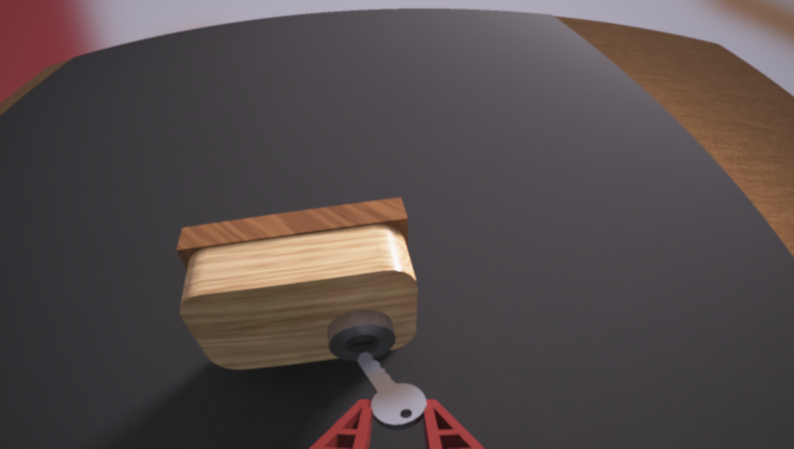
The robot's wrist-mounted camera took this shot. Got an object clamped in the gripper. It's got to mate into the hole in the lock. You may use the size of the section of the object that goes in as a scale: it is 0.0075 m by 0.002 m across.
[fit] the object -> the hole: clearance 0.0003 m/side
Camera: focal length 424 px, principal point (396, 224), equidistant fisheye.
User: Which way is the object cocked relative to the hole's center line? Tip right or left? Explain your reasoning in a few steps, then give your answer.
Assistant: Tip at (363, 354)
30 mm back along its center line: (398, 404)
If it were straight, that would be at (376, 425)
The difference has a component of 25.0 px right
At about 2.92 px/mm, that's 25.0 / 2.92 = 8.6 mm
Its back end leans asin(8.6 / 30) = 17° that way, so its tip points left
So: left
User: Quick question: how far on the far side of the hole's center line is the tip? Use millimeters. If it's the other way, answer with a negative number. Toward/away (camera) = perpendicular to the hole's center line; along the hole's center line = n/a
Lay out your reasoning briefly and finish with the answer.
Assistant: Tip at (363, 354), hole at (362, 343)
Gap along the axis ≈ 4.6 mm
Pushed straight in, it lands at (362, 344)
Its miss has a component of 0.9 px farther from the camera
Scale that way ≈ 1.33 px/mm
Offset = 0.9 / 1.33 = 0.7 mm
So: +0.7
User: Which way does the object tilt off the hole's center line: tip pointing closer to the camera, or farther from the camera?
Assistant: farther
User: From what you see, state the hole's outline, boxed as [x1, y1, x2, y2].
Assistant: [351, 340, 372, 347]
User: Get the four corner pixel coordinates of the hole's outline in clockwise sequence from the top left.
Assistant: (351, 343), (372, 340), (372, 344), (352, 347)
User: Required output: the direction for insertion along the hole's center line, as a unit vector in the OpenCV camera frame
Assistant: [-0.19, -0.66, 0.73]
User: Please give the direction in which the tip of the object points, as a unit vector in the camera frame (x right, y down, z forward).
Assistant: [-0.44, -0.34, 0.83]
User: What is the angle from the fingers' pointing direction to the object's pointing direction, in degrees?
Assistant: 34 degrees
